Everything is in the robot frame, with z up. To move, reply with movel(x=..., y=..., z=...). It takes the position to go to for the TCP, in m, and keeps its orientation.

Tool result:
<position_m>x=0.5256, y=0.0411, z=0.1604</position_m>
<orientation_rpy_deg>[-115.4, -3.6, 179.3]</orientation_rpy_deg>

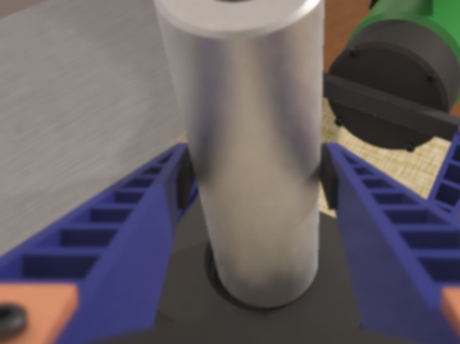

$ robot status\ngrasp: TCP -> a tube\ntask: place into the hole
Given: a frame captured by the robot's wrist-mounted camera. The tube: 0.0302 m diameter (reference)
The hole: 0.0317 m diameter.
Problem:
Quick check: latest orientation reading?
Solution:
[-115.4, -3.6, 179.3]
